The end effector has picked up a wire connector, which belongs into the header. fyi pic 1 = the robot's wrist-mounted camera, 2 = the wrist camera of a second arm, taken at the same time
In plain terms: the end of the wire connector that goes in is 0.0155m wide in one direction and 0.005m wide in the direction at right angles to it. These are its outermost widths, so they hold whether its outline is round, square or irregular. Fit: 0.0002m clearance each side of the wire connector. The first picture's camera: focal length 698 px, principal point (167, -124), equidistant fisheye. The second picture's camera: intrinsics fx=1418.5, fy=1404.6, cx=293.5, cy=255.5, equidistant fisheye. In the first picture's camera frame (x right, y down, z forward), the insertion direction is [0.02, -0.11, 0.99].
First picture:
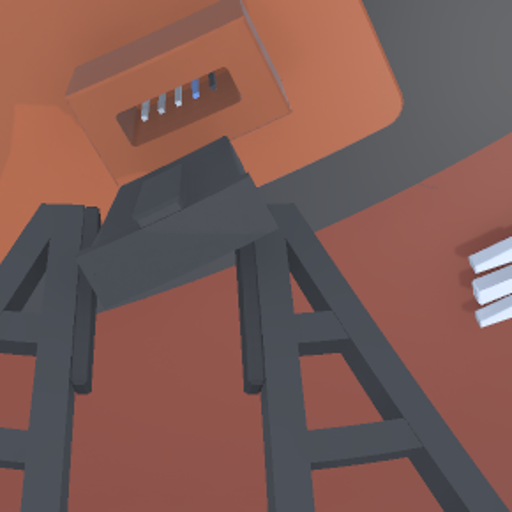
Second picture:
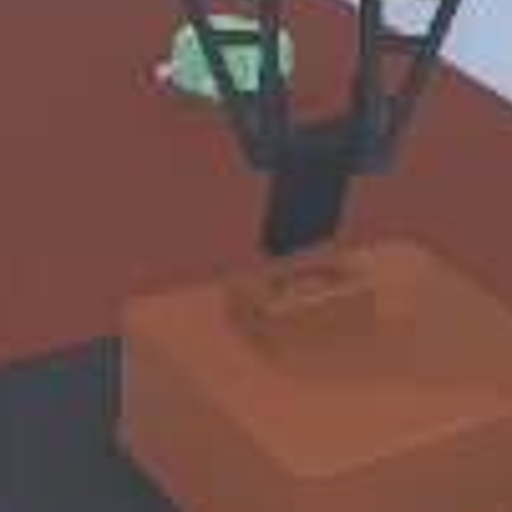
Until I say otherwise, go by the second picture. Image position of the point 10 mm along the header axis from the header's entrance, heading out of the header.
(308, 232)

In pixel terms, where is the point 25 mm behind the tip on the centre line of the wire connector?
(318, 149)

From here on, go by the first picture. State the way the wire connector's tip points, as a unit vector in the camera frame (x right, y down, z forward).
[0.03, 0.22, 0.97]

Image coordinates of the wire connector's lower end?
(181, 178)

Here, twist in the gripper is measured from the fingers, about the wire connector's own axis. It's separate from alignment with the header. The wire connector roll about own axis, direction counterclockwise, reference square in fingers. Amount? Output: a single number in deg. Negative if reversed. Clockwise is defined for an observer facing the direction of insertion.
27

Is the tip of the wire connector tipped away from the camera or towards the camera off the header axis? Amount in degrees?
away, 19°

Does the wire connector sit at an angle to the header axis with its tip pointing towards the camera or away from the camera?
away

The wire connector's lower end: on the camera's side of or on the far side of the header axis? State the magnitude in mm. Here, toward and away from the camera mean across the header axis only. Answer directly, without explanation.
far side, 8 mm

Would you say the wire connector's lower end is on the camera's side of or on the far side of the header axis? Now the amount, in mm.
far side, 8 mm

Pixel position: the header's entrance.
(178, 108)

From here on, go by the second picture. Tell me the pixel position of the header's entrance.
(303, 277)

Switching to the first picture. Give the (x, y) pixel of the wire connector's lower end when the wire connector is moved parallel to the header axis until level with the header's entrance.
(181, 163)

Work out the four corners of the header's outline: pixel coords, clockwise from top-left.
(113, 115), (225, 65), (243, 100), (133, 148)

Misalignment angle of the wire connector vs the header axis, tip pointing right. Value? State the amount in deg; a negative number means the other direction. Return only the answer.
1

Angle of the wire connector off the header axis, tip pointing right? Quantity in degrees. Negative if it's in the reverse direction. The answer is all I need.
1

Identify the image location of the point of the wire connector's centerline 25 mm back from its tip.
(177, 231)

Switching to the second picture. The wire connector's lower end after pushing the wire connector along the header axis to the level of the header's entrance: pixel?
(295, 258)

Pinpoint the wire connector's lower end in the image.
(297, 240)
